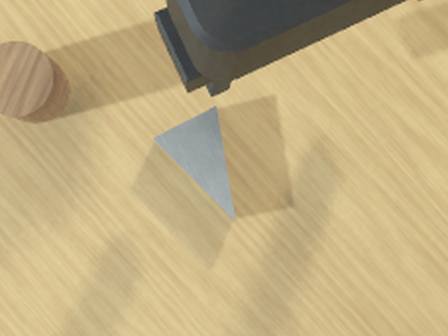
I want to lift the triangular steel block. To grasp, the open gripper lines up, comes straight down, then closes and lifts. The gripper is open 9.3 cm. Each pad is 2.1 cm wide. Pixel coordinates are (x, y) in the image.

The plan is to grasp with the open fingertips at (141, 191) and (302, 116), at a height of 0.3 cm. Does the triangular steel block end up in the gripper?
Yes.
